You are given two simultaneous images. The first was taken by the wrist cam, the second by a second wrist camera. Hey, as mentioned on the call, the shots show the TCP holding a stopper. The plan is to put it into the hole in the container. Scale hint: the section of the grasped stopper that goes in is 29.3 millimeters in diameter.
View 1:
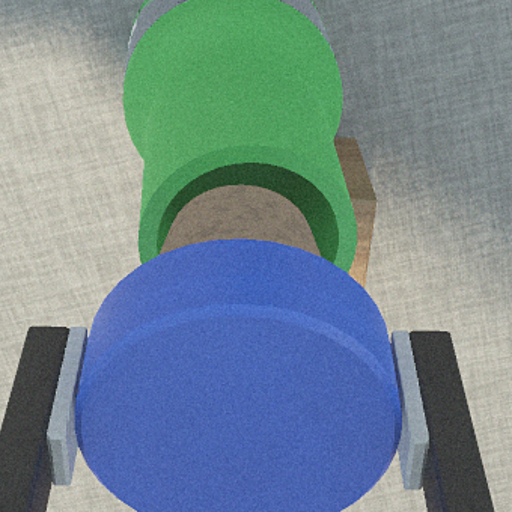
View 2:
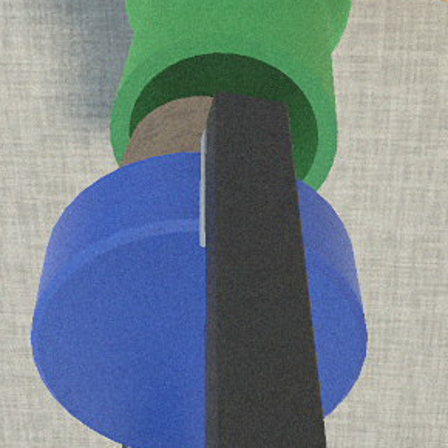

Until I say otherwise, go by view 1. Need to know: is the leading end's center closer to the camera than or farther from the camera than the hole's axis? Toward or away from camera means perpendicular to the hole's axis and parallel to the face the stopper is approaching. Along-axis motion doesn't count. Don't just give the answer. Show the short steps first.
View 1: leading end at (240, 244), hole at (248, 243)
View 2: leading end at (201, 157), hole at (223, 137)
Let g be the gap along the axis, d the offset away from view 1's camera, and s the offset to the right in view 1
s ≈ -1.3 mm
In view 1 it looks 0.1 mm out along the axis: 0.54 g + 0.84 d + 0.01 s = 0.1
In view 2 it looks -3.0 mm across the axis (right is positive): 1.0 d + 0.06 s = -3.0
Solving: g = 4.8 mm, d = -2.9 mm
So: Closer

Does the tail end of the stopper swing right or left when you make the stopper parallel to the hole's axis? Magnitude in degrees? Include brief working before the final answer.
Leading end at (240, 244)
30 mm back along its center line: (238, 380)
If it were straight, that would be at (251, 366)
The difference has a component of 14.5 px left
At about 7.58 px/mm, that's 14.5 / 7.58 = 1.9 mm
Its tail end leans asin(1.9 / 30) = 4° that way, so its leading end points right
So: Right, 4 degrees

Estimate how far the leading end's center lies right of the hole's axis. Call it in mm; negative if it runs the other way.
-1.3

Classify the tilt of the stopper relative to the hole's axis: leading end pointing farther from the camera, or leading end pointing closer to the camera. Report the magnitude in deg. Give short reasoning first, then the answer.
If it were straight, the stopper would be seen about 32° from end-on
It's seen about 37° from end-on
Its tail end leans 37 - 32 = 5° farther from the camera, so its leading end points closer to the camera
So: Closer, 5 degrees
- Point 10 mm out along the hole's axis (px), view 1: (251, 277)
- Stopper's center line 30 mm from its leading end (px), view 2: (199, 297)
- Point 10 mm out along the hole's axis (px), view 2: (219, 172)
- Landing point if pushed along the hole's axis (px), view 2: (203, 141)
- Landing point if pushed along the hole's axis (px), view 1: (238, 228)

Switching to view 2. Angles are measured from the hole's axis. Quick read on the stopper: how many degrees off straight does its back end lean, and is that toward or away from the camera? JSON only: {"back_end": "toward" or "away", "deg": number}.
{"back_end": "away", "deg": 4}

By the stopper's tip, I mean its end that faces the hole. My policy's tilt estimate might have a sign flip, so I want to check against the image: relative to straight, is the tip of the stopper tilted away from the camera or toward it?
The tip is tilted toward the camera.
